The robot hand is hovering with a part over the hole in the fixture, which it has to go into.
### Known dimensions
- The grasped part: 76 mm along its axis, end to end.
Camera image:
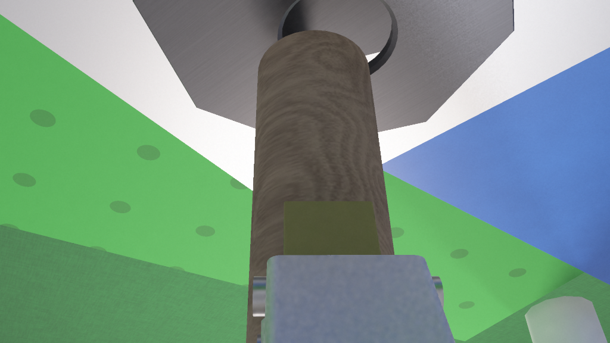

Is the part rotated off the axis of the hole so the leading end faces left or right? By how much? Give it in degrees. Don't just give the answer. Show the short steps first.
Leading end at [313, 75]
30 mm back along its center line: [317, 171]
If it were straight, that would be at [318, 168]
The difference has a component of 0.6 px left
At about 4.76 px/mm, that's 0.6 / 4.76 = 0.1 mm
Its tail end leans asin(0.1 / 30) = 0° that way
Final answer: 0°

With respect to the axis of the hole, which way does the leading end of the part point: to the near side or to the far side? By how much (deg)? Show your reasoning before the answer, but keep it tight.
Leading end at [313, 75]
30 mm back along its center line: [317, 171]
If it were straight, that would be at [318, 168]
The difference has a component of 3.5 px to the far side
At about 3.12 px/mm, that's 3.5 / 3.12 = 1.1 mm
Its tail end leans asin(1.1 / 30) = 2° that way, so its leading end points to the near side
Final answer: near side, 2°

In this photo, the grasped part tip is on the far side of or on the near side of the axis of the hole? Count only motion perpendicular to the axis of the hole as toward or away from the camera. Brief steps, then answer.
Leading end at [313, 75], hole at [337, 38]
Gap along the axis ≈ 8.7 mm
Pushed straight in, it lands at [312, 53]
Its miss has a component of 12.6 px to the far side
Scale that way ≈ 3.26 px/mm
Offset = 12.6 / 3.26 = 3.9 mm
Final answer: far side

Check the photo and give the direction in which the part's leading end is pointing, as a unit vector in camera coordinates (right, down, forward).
[-0.02, -0.78, 0.62]

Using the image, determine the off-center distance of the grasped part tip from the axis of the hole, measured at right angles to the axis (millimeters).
7.6 mm
